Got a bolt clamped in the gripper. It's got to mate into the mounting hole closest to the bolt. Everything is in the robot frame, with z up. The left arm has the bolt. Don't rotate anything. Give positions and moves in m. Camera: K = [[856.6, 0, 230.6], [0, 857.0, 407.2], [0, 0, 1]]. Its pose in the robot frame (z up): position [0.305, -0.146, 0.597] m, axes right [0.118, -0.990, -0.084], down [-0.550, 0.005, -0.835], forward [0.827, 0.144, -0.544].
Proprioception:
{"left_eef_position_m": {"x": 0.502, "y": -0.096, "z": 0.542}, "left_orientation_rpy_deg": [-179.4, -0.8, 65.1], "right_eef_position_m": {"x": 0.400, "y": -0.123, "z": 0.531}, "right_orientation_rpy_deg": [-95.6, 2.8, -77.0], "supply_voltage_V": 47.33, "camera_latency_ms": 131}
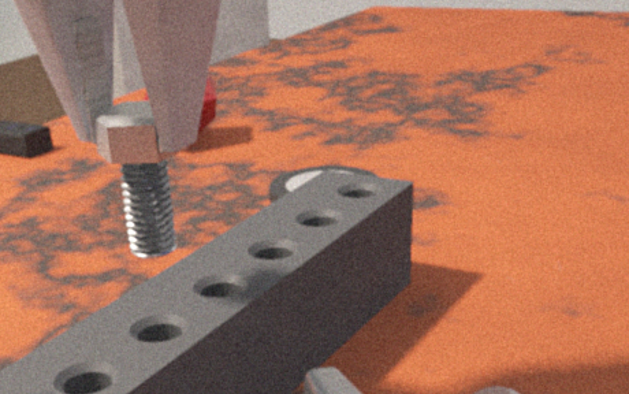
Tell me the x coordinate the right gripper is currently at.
0.400
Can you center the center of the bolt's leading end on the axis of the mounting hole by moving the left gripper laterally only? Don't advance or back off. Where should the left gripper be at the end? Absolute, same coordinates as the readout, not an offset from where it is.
{"x": 0.508, "y": -0.093, "z": 0.542}
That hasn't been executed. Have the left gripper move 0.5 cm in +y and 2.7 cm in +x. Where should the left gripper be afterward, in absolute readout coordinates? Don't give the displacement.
{"x": 0.529, "y": -0.091, "z": 0.542}
